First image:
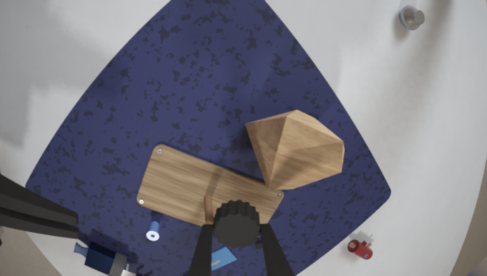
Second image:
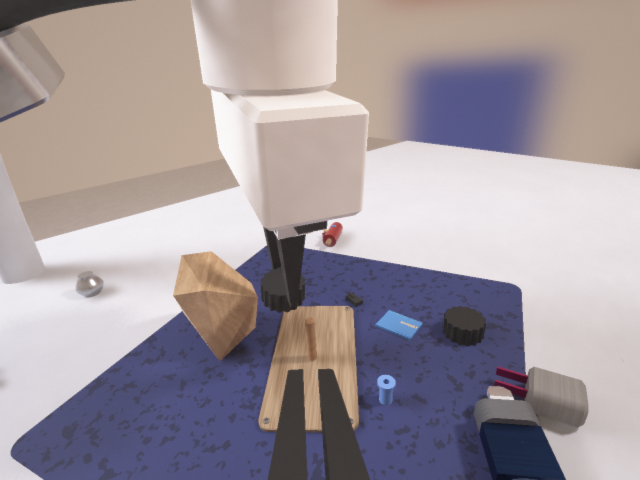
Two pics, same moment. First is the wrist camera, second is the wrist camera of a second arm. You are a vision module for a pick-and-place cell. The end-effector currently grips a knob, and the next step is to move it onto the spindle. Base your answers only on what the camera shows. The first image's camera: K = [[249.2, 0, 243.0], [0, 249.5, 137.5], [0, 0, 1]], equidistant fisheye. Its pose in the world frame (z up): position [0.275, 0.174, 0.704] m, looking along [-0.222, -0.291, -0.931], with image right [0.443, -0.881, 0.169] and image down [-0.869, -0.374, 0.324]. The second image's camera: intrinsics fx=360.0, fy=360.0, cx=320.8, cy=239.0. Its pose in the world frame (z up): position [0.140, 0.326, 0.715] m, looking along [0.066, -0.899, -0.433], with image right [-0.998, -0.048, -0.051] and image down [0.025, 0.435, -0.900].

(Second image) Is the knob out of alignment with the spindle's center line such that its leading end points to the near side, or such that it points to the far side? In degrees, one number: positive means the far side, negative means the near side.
9.4
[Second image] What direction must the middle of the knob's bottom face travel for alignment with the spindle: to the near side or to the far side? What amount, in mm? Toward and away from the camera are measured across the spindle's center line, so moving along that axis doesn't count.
14.9 mm to the near side
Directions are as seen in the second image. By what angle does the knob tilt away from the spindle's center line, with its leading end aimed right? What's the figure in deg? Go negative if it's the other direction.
-4.4
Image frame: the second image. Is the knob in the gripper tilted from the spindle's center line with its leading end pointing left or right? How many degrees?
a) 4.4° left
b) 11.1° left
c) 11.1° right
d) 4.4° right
a
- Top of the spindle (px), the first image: [209, 223]
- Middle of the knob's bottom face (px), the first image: [236, 217]
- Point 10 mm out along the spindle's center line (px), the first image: [210, 232]
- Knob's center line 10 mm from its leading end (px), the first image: [236, 226]
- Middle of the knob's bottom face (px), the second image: [283, 297]
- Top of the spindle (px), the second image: [309, 319]
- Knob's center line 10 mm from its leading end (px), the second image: [283, 286]
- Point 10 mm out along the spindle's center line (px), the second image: [308, 307]
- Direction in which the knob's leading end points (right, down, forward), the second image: [-0.05, 0.82, 0.57]
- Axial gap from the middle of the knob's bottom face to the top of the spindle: 11.3 mm
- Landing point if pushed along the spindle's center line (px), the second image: [284, 309]
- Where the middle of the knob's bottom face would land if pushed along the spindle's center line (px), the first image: [234, 208]
